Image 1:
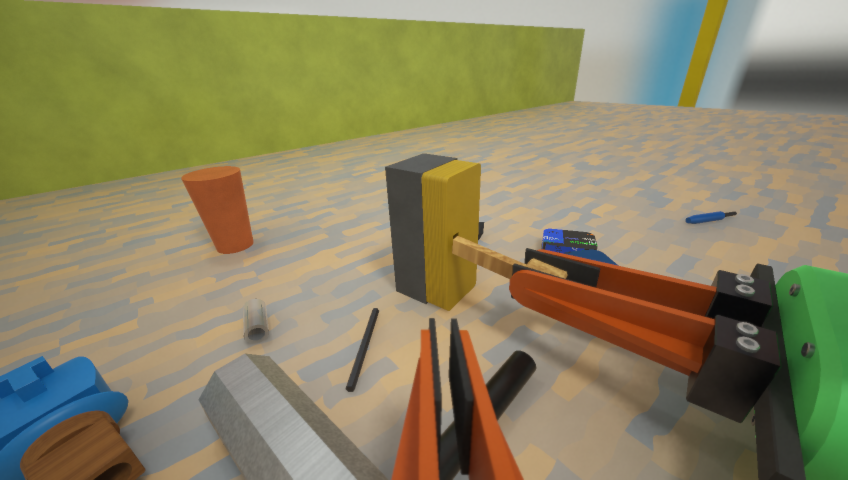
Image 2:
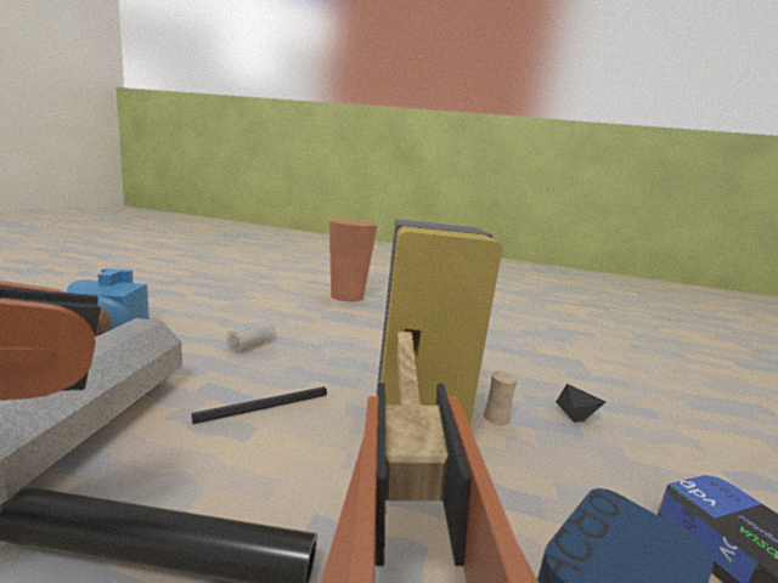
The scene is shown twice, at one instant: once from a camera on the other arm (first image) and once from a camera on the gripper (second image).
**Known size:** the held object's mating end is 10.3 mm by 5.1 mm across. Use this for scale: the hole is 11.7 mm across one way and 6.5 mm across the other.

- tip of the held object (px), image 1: (454, 244)
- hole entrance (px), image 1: (455, 242)
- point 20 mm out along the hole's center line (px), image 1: (485, 251)
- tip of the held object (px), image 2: (404, 343)
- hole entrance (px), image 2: (411, 343)
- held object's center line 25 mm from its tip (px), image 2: (407, 382)
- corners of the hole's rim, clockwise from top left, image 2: (404, 328), (421, 330), (417, 358), (401, 356)
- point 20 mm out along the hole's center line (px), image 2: (415, 366)
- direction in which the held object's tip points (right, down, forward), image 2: [0.00, -0.39, 0.92]
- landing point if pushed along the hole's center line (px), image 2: (404, 342)
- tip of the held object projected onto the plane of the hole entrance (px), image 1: (453, 244)
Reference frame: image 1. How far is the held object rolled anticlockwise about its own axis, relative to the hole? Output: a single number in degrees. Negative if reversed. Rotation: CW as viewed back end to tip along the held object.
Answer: 5
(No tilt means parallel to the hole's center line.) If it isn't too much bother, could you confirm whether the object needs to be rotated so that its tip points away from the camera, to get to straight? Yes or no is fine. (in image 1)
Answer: Yes
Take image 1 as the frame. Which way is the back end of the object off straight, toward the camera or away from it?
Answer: Away from the camera, by 4°.
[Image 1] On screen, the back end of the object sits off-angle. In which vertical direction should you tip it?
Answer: Up
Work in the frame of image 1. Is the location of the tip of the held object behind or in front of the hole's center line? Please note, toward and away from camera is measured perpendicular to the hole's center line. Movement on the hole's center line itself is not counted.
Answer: in front
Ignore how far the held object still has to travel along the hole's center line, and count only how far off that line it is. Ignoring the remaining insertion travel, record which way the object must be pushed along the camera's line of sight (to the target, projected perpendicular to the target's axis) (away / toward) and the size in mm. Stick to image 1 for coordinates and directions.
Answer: Away, 2 mm
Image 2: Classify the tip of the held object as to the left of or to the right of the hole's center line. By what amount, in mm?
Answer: 3 mm left
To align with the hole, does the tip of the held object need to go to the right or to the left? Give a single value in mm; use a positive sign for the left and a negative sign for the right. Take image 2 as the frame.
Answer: -3
